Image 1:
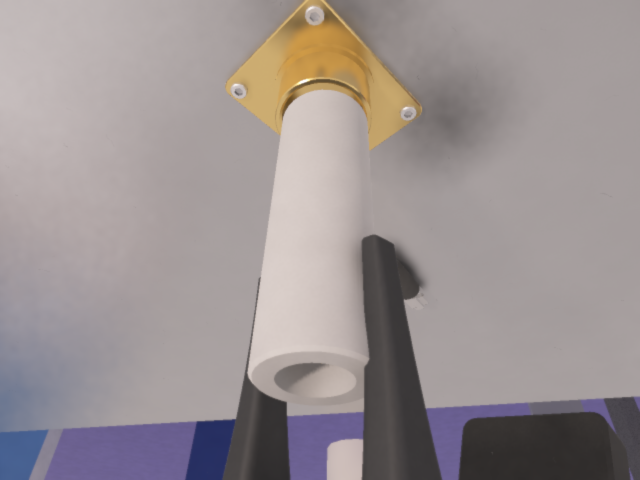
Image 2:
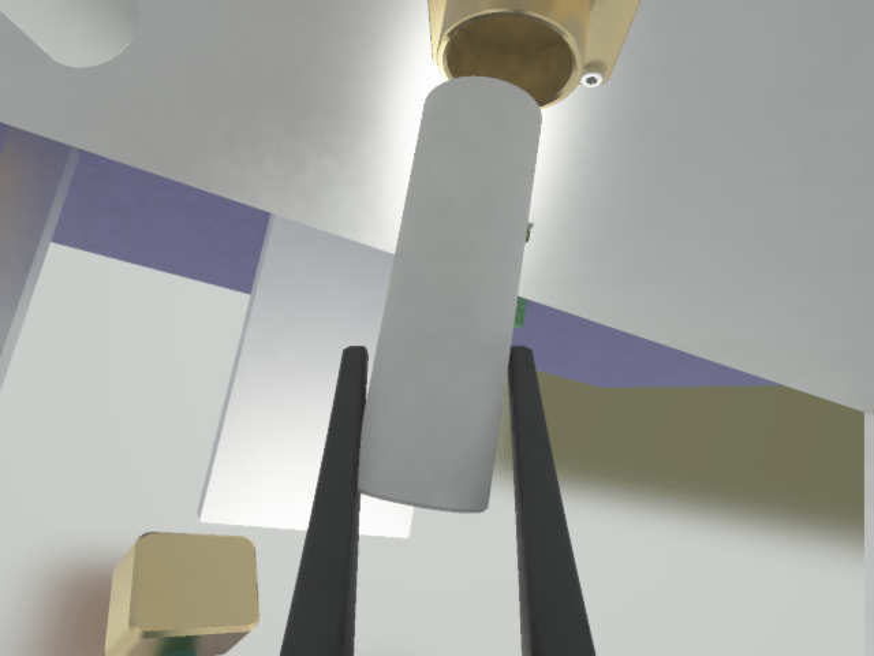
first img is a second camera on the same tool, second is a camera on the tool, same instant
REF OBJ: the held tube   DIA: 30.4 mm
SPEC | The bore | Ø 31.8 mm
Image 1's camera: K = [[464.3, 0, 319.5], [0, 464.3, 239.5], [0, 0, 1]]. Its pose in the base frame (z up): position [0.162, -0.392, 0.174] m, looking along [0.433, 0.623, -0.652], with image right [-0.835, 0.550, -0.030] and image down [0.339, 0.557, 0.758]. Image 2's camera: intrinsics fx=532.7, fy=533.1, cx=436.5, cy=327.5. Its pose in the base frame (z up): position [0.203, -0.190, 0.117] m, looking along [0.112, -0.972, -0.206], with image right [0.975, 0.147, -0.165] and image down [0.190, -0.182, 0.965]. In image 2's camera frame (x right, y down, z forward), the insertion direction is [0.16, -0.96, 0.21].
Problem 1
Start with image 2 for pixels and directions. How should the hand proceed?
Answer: Move the held tube 4.6 mm to the right and 3.8 mm nearer to the camera. Then guide it straight in.
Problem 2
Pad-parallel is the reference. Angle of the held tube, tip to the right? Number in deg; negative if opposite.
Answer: +9
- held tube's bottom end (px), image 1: (324, 127)
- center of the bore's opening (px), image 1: (323, 121)
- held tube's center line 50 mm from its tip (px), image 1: (320, 233)
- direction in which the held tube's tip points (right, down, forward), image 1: [0.03, -0.76, 0.65]
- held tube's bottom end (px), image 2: (482, 117)
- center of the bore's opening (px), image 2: (508, 69)
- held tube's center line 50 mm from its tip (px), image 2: (450, 304)
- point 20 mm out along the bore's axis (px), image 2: (497, 140)
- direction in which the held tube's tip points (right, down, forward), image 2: [0.16, -0.96, 0.21]
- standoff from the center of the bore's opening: 11.9 mm
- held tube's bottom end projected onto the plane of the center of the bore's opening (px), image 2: (488, 76)
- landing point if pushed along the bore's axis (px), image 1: (325, 108)
